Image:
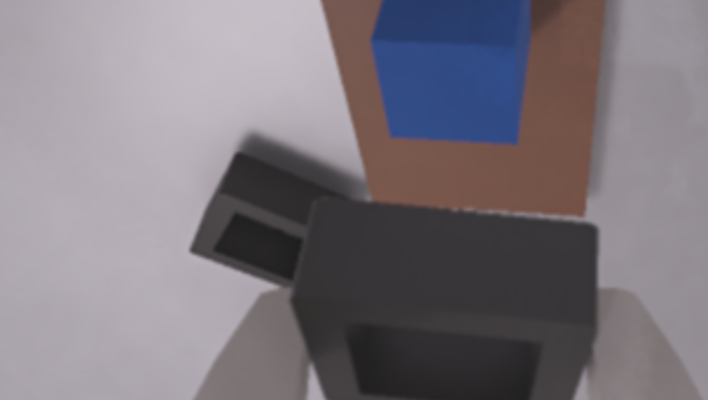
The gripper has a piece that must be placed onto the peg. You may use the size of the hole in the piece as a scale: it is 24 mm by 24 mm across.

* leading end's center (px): (454, 277)
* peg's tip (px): (448, 95)
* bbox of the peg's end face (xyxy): [370, 40, 517, 144]
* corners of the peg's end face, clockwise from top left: (370, 40), (515, 46), (517, 144), (390, 137)
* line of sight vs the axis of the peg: 47°
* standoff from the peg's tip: 34.3 mm
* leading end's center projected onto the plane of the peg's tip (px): (483, 99)

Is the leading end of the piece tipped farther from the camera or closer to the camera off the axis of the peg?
closer

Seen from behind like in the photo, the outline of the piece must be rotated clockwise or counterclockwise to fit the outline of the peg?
counterclockwise

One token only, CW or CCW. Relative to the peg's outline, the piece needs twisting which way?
CCW
